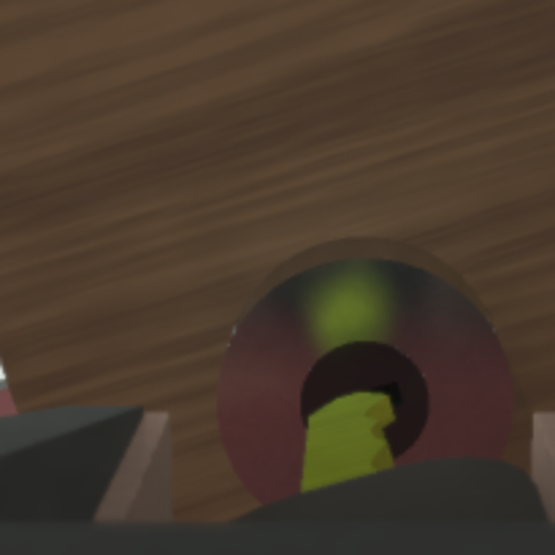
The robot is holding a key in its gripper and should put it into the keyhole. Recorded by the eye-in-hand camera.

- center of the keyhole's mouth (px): (364, 403)
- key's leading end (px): (352, 407)
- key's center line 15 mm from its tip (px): (351, 467)
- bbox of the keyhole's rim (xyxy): [325, 381, 404, 426]
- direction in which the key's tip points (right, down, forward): [0.00, -0.13, 0.99]
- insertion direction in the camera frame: [0.00, -0.13, 0.99]
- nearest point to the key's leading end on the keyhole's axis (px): (365, 444)
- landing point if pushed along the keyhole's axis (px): (352, 369)
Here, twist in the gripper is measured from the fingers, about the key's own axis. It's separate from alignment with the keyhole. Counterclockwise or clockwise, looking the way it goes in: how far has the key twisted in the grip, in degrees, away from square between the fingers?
counterclockwise, 16 degrees
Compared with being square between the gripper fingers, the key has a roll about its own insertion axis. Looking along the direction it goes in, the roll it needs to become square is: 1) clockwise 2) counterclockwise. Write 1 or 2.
1
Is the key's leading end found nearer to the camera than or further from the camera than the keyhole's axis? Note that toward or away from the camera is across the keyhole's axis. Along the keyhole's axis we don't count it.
nearer
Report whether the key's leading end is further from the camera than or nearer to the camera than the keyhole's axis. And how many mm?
nearer, 3.7 mm
